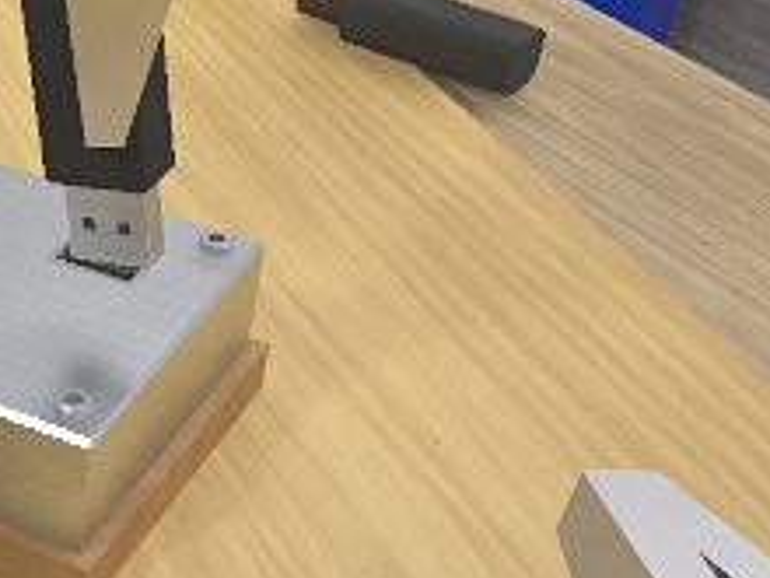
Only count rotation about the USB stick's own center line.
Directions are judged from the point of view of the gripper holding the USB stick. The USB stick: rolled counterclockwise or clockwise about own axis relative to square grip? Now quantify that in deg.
Clockwise, 27 deg

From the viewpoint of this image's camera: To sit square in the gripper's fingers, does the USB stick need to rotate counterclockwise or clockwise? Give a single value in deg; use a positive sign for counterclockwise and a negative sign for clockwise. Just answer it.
27

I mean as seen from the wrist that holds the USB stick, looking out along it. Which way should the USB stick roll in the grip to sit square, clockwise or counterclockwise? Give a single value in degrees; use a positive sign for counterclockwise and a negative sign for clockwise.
27

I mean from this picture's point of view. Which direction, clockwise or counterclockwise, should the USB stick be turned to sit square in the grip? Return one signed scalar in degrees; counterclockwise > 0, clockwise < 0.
27
